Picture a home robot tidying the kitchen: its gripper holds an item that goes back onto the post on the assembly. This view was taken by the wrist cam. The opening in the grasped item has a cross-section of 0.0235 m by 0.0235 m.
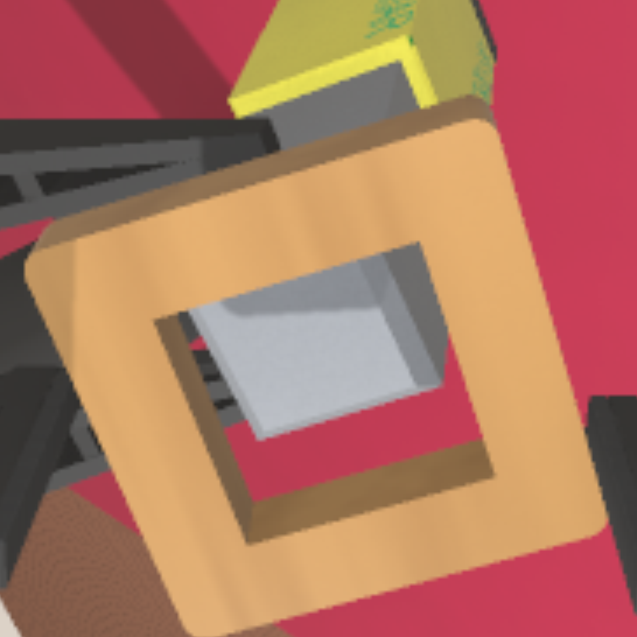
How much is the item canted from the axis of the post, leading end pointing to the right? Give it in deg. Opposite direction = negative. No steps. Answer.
-4
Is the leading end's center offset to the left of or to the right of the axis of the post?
Right
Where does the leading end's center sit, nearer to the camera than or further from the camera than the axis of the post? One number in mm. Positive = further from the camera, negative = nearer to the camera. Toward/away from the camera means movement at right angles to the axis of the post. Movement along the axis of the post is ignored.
-6.0
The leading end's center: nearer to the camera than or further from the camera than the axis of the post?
Nearer
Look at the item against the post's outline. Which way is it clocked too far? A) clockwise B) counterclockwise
A
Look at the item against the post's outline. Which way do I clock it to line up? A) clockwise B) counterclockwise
B
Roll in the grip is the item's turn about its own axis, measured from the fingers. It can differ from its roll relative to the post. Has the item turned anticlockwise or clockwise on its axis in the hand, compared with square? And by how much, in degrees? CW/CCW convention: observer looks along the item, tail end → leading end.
21 degrees anticlockwise
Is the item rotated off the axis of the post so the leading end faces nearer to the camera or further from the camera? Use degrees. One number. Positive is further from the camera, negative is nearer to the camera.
8
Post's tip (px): [305, 341]
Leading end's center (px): [331, 362]
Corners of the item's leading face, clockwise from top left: [35, 225], [485, 87], [600, 487], [200, 597]
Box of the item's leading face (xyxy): [35, 87, 600, 597]
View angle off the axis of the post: 32 degrees
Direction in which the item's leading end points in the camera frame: [-0.02, -0.43, 0.90]
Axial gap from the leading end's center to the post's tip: 12.0 mm
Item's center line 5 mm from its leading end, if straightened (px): [324, 392]
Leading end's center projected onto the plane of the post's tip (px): [346, 299]
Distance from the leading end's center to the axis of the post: 6.7 mm
